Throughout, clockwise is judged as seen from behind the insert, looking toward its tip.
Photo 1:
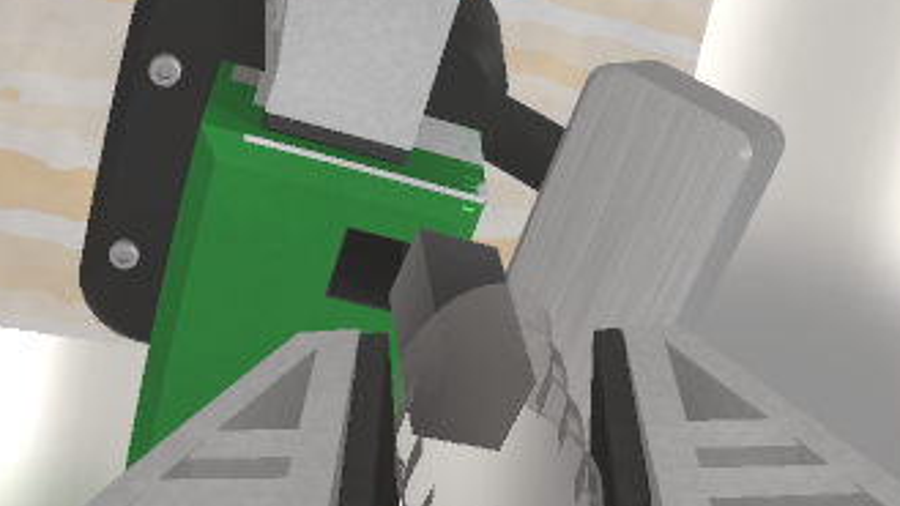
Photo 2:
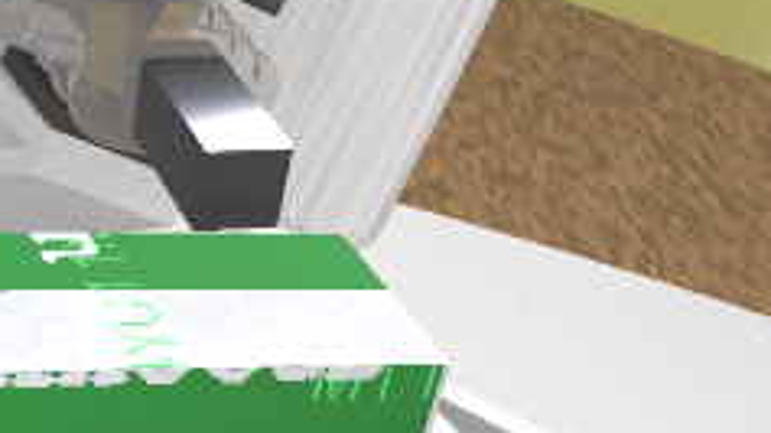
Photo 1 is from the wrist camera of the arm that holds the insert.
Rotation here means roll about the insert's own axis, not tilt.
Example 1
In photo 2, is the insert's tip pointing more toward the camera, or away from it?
Toward
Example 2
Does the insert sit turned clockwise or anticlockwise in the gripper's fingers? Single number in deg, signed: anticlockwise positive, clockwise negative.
-23.5
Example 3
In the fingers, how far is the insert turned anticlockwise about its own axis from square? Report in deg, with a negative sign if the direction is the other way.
-23.5
